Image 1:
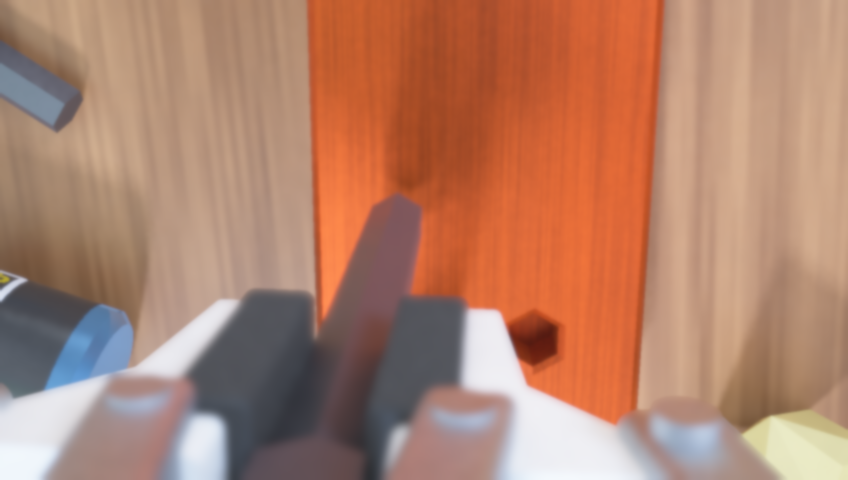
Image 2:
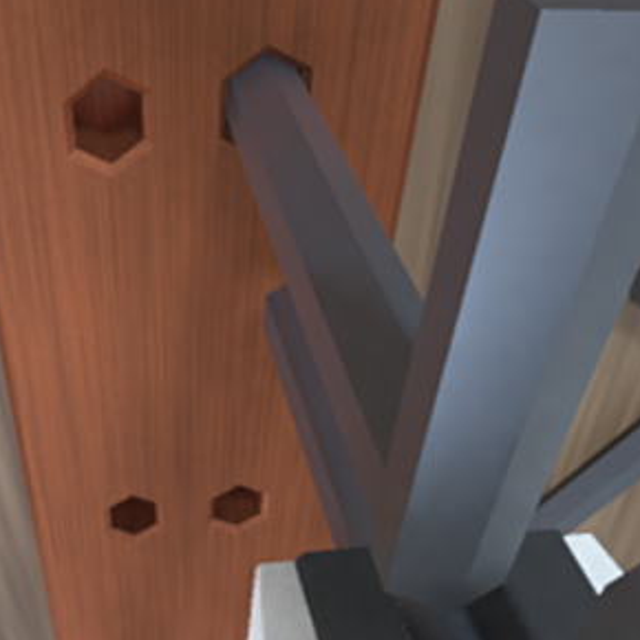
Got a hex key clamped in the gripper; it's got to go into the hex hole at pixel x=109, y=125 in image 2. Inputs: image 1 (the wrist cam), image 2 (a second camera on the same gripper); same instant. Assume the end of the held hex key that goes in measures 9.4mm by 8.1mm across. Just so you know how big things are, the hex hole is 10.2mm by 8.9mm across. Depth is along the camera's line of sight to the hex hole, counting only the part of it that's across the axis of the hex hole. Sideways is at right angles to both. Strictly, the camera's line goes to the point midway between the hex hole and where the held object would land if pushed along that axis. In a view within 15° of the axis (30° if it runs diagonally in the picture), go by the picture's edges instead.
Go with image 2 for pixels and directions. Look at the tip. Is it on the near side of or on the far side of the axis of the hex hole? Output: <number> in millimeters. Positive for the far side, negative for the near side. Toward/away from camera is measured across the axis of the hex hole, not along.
28.9

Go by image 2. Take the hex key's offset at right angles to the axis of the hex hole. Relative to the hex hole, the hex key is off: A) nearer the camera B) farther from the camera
B

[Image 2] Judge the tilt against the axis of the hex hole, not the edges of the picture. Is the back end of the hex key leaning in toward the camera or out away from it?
toward
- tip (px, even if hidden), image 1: (397, 219)
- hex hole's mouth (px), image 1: (533, 342)
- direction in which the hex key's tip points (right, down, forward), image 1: [0.05, -0.28, 0.96]
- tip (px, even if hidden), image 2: (292, 306)
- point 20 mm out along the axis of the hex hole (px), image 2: (118, 196)
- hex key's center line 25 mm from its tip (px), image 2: (333, 411)
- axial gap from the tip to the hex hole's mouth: 7.1 mm
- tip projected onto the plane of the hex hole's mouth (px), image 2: (283, 280)
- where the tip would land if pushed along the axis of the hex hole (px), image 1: (400, 210)

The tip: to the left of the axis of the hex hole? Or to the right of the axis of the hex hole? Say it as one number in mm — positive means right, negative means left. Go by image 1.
-23.2
